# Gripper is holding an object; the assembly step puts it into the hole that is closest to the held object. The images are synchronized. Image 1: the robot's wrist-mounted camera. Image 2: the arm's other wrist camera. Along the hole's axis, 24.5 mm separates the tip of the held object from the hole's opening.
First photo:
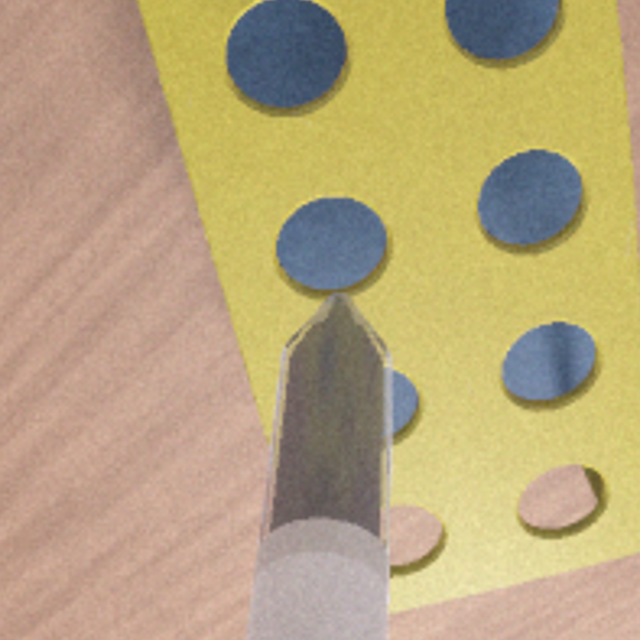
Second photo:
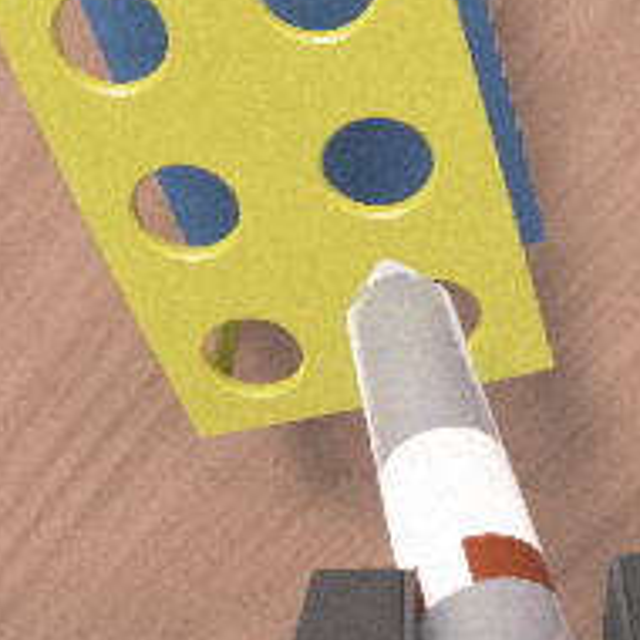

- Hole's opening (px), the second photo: (377, 168)
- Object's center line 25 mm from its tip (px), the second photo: (412, 358)

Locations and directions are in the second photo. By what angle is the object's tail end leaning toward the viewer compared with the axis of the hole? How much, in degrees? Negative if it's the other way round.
7

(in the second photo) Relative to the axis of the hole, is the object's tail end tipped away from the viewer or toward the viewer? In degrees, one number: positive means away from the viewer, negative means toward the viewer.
-7
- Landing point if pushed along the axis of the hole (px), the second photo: (389, 186)
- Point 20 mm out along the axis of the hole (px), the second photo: (375, 235)
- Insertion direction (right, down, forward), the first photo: [-0.05, -0.53, 0.85]

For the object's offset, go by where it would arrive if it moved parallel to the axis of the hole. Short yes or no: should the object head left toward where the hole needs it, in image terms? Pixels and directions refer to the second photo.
Yes
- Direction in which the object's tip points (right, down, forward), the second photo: [-0.20, -0.41, 0.89]
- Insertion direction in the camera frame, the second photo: [-0.05, -0.53, 0.85]

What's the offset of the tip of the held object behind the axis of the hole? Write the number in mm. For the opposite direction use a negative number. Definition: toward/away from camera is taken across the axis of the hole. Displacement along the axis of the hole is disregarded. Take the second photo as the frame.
3.6

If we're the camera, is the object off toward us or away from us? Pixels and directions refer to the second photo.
away from us
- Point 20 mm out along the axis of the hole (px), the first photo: (347, 307)

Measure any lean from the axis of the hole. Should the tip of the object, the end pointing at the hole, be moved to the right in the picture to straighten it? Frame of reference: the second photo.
Yes

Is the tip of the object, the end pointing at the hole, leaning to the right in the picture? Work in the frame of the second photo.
No
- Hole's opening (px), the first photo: (332, 248)
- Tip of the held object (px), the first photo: (340, 302)
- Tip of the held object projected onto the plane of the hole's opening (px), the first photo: (323, 230)
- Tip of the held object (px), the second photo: (387, 270)

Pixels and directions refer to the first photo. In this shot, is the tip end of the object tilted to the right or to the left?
It's tilted to the right.

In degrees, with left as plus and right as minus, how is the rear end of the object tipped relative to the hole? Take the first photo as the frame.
+10°
